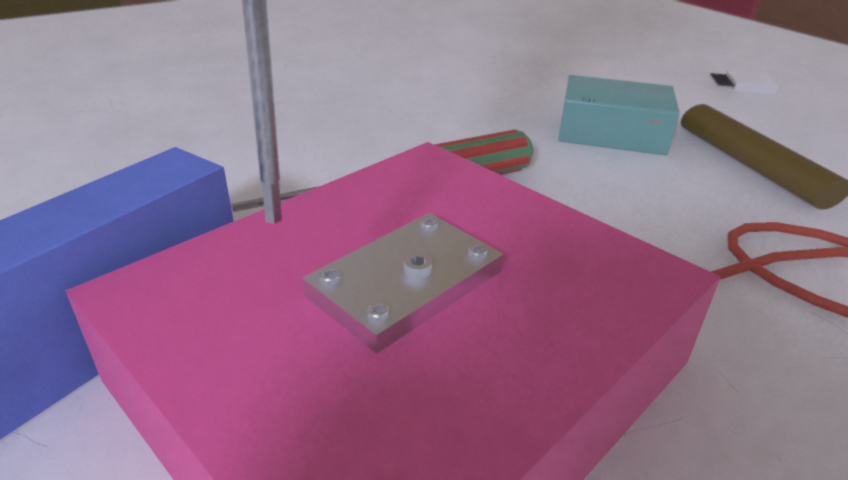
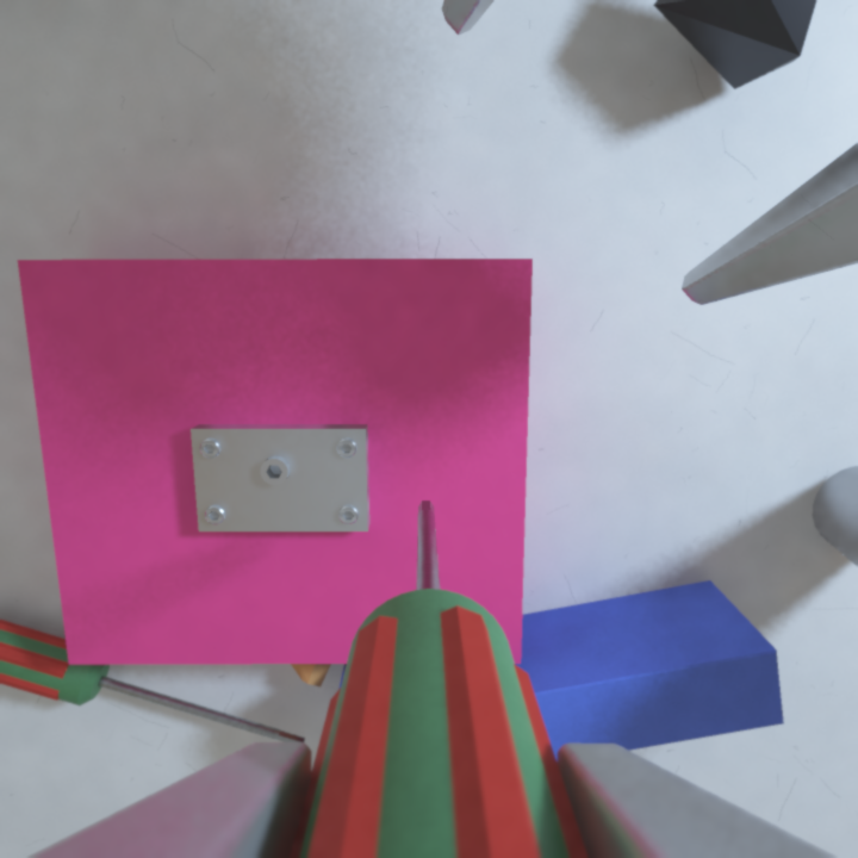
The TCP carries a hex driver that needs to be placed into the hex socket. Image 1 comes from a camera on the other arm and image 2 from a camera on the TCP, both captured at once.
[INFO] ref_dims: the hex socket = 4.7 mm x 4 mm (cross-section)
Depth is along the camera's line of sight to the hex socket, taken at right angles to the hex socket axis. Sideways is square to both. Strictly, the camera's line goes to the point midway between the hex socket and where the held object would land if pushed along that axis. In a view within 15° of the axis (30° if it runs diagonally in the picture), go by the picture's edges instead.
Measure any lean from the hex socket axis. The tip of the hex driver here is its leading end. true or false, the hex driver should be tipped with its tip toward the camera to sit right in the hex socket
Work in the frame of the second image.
true

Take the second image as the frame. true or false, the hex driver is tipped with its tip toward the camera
false

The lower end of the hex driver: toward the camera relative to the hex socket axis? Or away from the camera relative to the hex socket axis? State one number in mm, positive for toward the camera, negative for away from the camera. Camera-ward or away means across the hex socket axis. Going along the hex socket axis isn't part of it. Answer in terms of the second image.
+18.2

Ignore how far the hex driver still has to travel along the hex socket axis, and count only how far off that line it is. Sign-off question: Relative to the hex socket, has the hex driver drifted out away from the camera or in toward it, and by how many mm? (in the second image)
In toward the camera, 18.2 mm

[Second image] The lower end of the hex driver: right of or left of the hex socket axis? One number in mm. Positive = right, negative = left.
+39.8

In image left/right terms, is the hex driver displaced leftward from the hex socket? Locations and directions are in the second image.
No
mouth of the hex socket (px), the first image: [418, 260]
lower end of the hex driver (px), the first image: [273, 219]
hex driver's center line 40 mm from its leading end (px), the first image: [256, 27]
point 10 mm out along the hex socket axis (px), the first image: [418, 231]
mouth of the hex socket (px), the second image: [274, 471]
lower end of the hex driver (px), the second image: [426, 506]
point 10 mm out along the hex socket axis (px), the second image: [265, 481]
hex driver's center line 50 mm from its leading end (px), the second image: [427, 577]
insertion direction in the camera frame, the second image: [0.00, -0.21, 0.98]
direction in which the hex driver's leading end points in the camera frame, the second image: [-0.01, -0.12, 0.99]
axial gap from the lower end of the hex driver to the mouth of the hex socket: 33.4 mm
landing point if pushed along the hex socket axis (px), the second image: [426, 469]
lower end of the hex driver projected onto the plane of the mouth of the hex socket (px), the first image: [289, 336]
